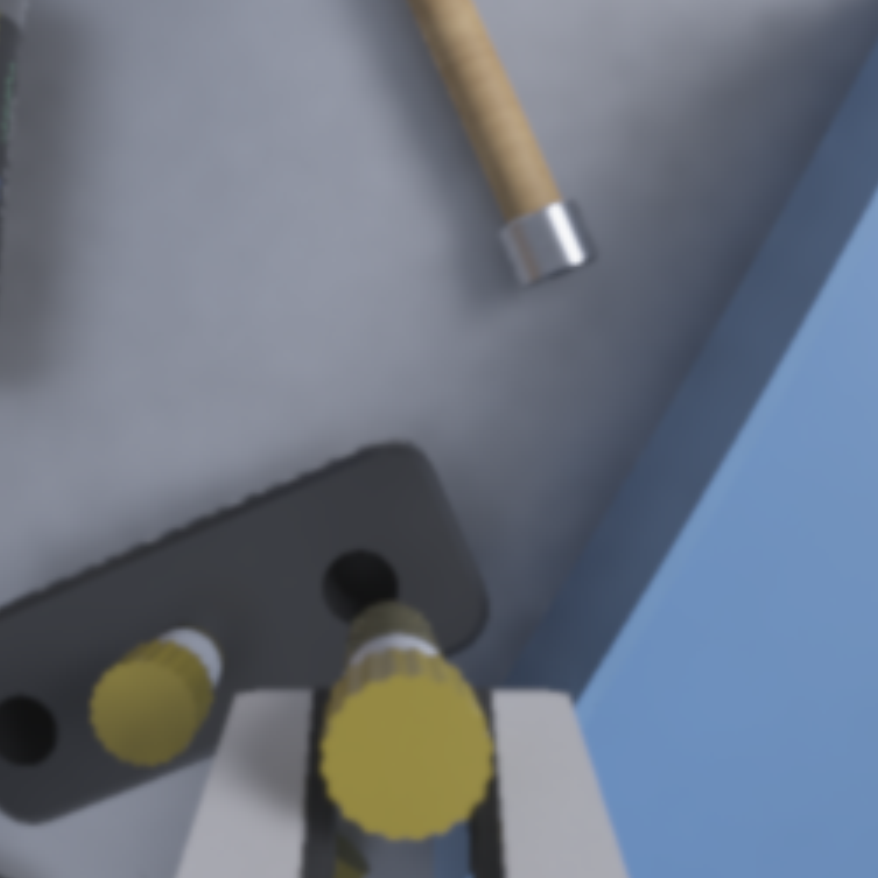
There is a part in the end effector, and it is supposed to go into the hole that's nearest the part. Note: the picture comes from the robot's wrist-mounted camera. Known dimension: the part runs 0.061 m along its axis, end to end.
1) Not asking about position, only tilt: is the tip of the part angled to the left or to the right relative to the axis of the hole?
left

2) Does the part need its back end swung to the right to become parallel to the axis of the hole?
no

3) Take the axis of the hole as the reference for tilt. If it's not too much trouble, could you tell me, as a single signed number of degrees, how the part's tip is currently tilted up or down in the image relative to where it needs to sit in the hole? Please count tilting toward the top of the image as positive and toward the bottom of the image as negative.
-2°

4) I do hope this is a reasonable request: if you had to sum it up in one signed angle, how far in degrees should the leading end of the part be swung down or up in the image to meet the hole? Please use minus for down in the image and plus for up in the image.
+2°

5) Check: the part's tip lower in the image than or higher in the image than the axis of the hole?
lower

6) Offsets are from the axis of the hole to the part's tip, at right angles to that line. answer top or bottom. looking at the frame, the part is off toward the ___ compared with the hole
bottom
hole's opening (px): (360, 588)
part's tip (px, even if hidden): (390, 644)
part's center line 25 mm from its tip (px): (395, 679)
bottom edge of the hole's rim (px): (360, 626)
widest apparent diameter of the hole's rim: 78 px
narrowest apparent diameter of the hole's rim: 76 px
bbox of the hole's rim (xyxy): [321, 549, 399, 626]
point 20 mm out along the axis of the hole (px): (355, 608)
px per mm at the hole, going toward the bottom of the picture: 6.8
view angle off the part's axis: 8°
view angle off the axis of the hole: 8°
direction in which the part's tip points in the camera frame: [-0.03, -0.03, 1.00]

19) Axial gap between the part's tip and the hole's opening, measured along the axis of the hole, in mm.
Can't tell exactly from nearly end-on: roughly 13 to 33 mm. A look from the side would settle it.
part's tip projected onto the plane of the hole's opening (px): (392, 607)
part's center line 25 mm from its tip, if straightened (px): (388, 686)
